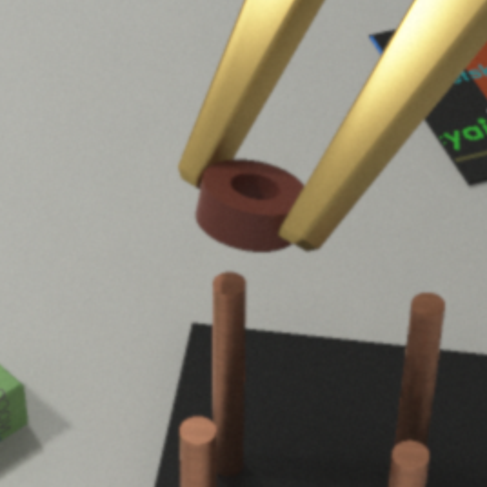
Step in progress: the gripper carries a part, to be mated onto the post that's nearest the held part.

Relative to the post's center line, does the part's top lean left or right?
right
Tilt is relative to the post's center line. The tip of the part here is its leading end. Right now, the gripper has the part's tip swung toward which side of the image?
Left
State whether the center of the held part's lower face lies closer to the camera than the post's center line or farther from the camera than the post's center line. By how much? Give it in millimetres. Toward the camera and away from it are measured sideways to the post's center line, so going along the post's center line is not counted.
2.2 mm farther
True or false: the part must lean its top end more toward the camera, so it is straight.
True
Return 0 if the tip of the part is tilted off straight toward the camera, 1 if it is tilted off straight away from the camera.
0
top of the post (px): [229, 283]
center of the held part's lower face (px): [247, 224]
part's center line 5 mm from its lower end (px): [251, 204]
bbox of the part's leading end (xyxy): [195, 196, 298, 253]
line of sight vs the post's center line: 46 deg
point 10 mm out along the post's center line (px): [229, 250]
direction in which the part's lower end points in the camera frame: [-0.16, 0.77, 0.62]
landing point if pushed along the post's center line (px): [246, 276]
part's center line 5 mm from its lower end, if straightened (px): [247, 207]
